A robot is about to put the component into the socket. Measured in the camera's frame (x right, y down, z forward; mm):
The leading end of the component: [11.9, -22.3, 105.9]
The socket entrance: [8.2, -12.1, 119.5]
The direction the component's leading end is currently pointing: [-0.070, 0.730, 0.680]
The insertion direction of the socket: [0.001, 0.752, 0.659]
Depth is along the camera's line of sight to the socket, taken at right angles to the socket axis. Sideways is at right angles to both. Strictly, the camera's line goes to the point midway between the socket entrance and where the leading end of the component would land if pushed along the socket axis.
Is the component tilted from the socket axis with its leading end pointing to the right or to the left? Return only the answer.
Left
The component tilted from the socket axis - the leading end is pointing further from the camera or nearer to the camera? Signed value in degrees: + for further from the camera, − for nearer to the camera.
1
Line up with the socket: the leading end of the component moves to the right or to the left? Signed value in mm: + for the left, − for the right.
4
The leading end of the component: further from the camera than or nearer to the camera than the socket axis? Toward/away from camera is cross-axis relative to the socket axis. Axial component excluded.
Nearer
